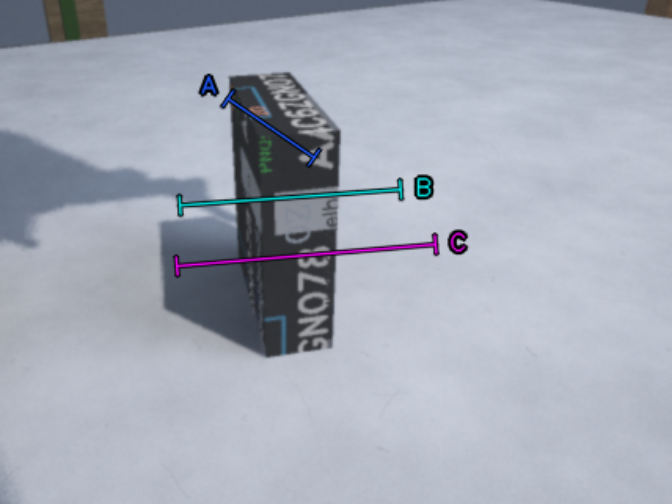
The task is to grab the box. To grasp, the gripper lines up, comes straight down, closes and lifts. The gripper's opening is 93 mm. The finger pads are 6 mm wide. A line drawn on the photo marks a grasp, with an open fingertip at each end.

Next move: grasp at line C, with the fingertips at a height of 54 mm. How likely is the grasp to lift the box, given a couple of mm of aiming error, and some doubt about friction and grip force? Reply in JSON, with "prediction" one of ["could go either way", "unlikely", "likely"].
{"prediction": "unlikely"}
